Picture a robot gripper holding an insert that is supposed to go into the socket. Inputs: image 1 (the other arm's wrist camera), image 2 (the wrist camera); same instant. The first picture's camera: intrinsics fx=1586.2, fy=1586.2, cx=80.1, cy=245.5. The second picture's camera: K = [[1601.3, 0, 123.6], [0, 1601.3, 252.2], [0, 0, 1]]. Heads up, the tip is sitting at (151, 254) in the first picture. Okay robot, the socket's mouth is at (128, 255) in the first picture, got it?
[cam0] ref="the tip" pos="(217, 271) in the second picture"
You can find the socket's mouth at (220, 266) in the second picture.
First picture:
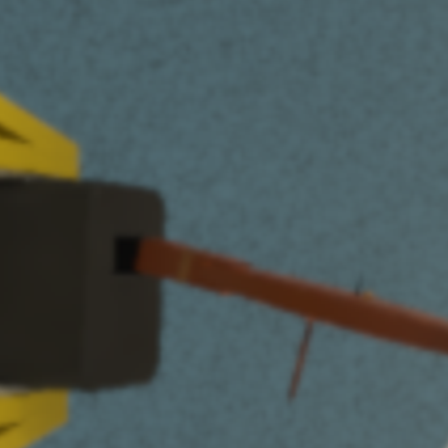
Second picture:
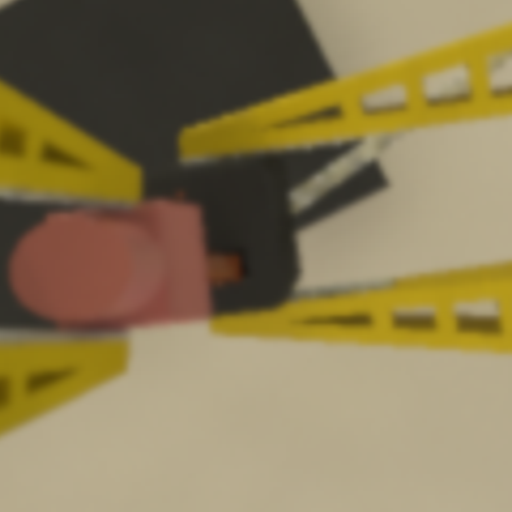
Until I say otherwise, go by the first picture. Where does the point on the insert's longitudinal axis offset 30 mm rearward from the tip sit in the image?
(392, 322)
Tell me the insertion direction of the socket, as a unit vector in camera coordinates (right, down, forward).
[-0.91, -0.03, 0.42]
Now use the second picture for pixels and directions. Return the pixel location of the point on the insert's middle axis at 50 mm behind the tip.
(135, 269)
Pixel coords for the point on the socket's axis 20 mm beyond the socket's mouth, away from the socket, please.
(196, 294)
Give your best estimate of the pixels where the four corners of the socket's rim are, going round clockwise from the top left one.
(193, 255), (243, 249), (248, 277), (198, 283)
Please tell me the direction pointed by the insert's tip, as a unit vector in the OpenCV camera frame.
[0.27, 0.01, 0.96]
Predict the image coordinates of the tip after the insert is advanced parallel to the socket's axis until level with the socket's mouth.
(220, 267)
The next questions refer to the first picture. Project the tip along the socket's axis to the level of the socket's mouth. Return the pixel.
(128, 253)
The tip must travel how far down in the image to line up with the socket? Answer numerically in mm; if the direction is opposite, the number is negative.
0.2
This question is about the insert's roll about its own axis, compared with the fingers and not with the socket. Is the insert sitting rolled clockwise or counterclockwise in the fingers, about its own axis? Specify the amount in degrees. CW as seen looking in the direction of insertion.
Counterclockwise, 10.4 deg
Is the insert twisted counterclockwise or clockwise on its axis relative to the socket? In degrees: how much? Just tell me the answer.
0.0 deg
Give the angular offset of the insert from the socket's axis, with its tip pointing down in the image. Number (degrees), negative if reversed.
-12.6
